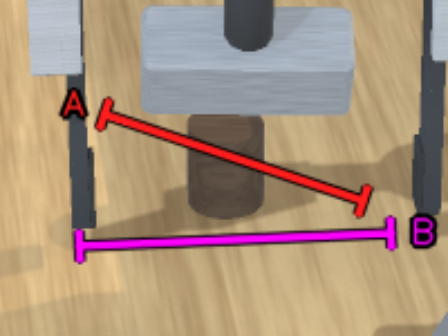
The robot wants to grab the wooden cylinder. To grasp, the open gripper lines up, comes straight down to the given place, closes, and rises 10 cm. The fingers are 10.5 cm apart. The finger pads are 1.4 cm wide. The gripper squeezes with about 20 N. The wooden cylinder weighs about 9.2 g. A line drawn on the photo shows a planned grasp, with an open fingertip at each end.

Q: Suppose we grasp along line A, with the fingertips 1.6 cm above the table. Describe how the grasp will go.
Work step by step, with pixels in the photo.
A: Open fingertips: (104, 114) and (363, 200)
Way in: clear.
The fingers overlap it by 1.4 cm from their tips.
Width at the pads: 2.5 cm
Once gripped, the pads press on it head-on.
Weight: about 9.2 g
Center of mass: (225, 161), 0.3 cm horizontally from the middle of where it's gripped
The pads can hold that.
Answer: It's held firmly, and lifts cleanly.
